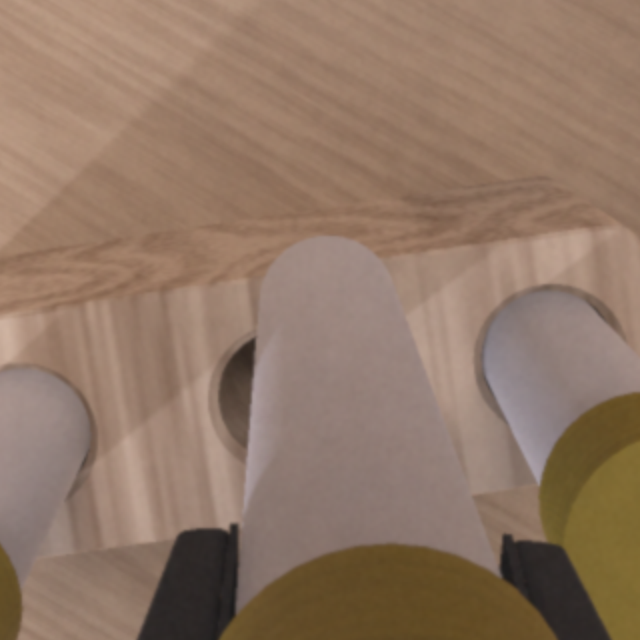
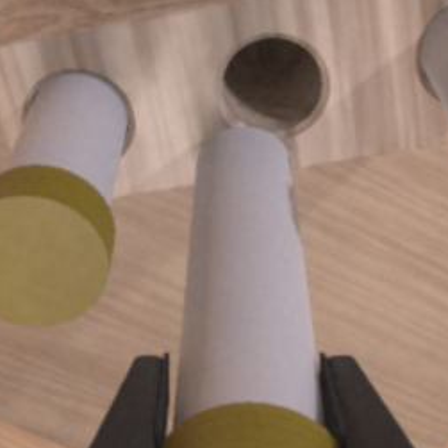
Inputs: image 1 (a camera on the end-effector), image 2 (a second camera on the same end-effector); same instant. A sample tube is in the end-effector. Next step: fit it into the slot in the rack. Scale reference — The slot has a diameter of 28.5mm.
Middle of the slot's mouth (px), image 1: (285,399)
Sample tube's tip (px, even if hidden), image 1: (327,301)
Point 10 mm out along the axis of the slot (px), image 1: (284,419)
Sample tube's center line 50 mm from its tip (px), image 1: (341,399)
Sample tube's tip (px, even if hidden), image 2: (243,169)
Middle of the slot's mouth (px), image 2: (272,88)
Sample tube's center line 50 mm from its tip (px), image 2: (245,260)
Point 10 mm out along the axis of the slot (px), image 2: (274,102)
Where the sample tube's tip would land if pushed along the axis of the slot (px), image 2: (243,161)
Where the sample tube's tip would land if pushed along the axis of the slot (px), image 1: (326,294)
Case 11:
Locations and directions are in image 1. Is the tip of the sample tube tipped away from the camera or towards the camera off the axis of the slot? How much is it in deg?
Towards, 1°
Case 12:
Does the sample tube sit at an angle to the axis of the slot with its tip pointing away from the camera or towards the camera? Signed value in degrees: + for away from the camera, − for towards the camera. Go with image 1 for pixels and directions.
-1
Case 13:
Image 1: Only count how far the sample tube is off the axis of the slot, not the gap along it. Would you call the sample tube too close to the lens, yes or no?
Yes
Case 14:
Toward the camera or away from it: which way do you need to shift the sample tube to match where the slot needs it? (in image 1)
Away
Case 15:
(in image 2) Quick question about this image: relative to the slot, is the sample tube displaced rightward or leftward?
It's displaced leftward.
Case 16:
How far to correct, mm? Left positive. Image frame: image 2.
-10.1 mm
